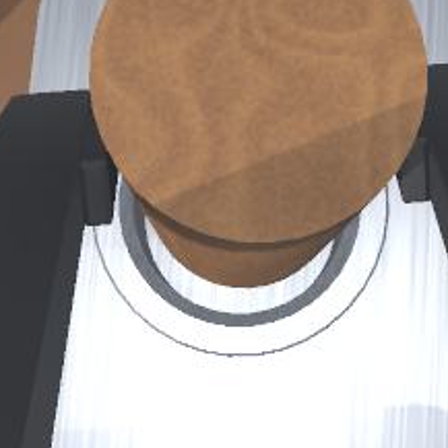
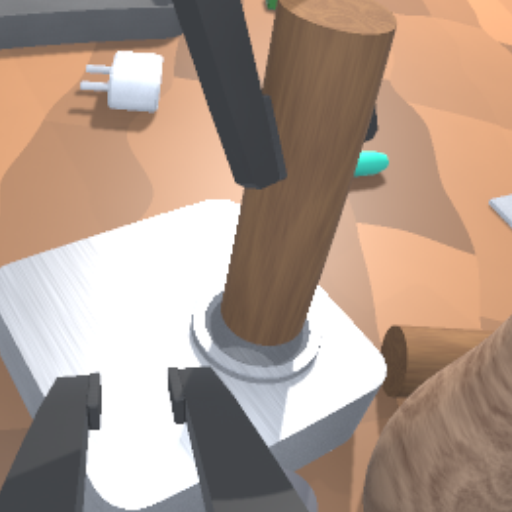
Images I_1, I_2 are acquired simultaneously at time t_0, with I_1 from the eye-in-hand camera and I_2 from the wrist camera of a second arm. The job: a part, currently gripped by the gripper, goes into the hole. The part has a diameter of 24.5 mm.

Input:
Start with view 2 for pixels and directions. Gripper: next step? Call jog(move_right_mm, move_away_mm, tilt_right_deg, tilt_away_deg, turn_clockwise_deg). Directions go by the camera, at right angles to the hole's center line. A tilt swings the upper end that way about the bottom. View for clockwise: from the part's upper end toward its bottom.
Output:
jog(-0.5, 1.0, 0, 1, 0)
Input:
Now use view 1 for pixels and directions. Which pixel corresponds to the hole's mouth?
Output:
(239, 201)
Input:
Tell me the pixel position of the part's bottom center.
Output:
(243, 189)
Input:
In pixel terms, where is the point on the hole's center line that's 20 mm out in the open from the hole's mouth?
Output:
(239, 187)
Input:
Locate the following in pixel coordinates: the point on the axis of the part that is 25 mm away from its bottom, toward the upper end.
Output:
(246, 168)
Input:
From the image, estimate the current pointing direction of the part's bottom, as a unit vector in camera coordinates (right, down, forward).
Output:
[-0.01, 0.29, 0.96]
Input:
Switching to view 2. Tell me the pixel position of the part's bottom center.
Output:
(262, 312)
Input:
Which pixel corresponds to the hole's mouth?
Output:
(258, 323)
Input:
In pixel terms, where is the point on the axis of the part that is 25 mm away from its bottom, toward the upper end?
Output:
(280, 248)
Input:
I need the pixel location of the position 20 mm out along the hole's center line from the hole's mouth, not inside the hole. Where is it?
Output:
(271, 275)
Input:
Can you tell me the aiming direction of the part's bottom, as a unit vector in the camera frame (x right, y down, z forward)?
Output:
[-0.04, 0.68, 0.73]
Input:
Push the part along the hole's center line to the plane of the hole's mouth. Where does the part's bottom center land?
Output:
(258, 326)
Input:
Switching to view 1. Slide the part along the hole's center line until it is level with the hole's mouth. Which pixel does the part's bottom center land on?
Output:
(243, 194)
